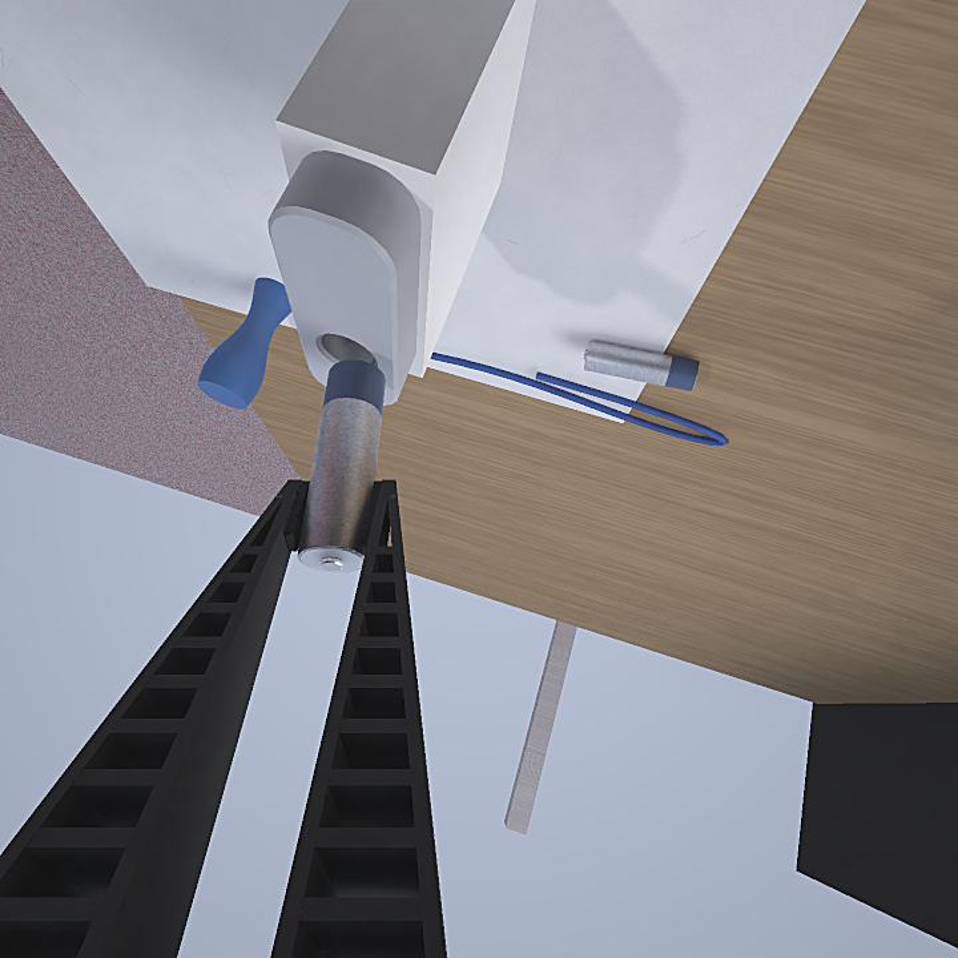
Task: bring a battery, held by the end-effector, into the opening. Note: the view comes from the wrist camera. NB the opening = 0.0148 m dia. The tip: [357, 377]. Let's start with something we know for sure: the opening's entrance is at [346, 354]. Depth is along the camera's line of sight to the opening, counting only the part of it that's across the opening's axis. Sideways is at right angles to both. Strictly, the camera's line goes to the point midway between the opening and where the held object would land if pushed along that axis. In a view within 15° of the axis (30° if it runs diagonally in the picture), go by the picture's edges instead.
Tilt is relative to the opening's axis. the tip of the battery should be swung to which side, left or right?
right
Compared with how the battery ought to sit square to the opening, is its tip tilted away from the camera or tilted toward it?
Away from the camera
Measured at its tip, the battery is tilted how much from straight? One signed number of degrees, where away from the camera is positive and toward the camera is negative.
+16°
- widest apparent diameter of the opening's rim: 60 px
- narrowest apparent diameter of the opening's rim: 26 px
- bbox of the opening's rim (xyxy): [319, 336, 374, 371]
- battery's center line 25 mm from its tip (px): [345, 460]
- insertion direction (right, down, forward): [0.30, -0.89, 0.35]
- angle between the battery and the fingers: 19°
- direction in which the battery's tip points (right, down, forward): [0.00, -0.86, 0.52]
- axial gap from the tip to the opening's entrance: 6 mm
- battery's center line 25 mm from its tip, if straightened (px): [318, 464]
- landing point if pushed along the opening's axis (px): [365, 359]
